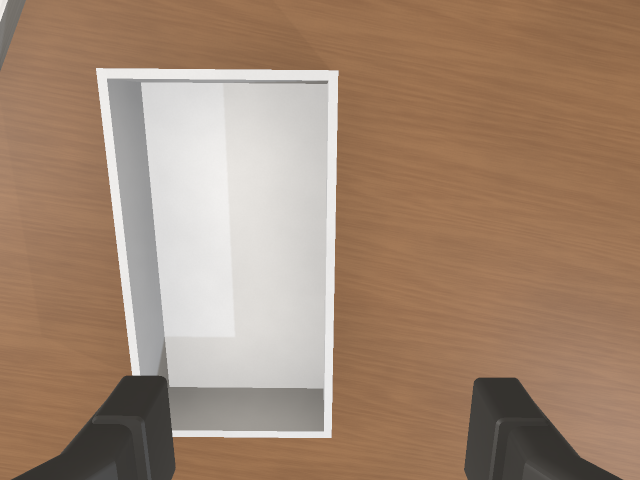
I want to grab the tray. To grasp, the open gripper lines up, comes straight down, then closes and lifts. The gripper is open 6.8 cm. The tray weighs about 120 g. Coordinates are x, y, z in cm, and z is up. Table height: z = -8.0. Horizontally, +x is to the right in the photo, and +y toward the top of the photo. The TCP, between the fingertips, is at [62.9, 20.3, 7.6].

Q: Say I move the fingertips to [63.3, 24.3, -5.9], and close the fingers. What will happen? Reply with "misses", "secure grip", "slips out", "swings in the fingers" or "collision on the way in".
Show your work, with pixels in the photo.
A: Open fingertips: [259, 168] and [401, 168]
Their height above the table: 2.1 cm
Way in: clear.
The fingers overlap it by 2.1 cm from their tips.
Width at the pads: 0.3 cm
Once gripped, the pads press on it head-on.
Weight: about 120 g
Center of mass: [237, 256], 6.7 cm horizontally from the middle of where it's gripped
The pads can hold that.
Answer: secure grip
